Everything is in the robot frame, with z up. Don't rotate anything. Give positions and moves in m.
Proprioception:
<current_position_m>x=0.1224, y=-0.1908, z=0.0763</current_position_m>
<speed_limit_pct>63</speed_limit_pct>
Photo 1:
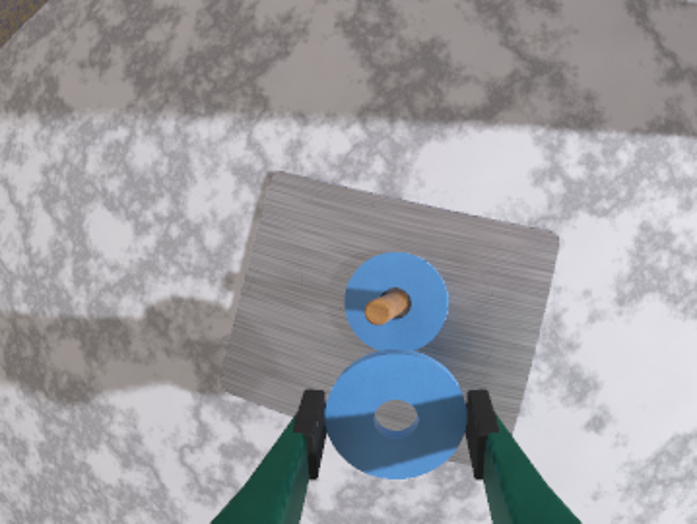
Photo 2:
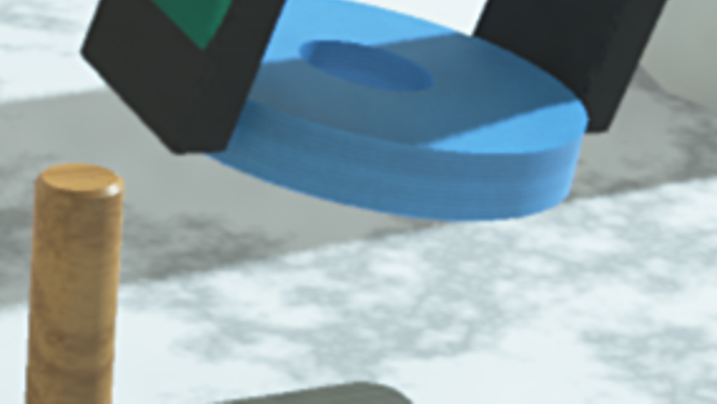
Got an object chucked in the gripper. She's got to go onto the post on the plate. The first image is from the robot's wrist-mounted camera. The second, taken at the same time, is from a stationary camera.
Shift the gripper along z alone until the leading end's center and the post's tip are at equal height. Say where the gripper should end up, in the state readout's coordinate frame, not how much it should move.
x=0.1224, y=-0.1908, z=0.0616
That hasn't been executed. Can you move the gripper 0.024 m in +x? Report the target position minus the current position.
x=0.0240, y=0.0000, z=0.0000
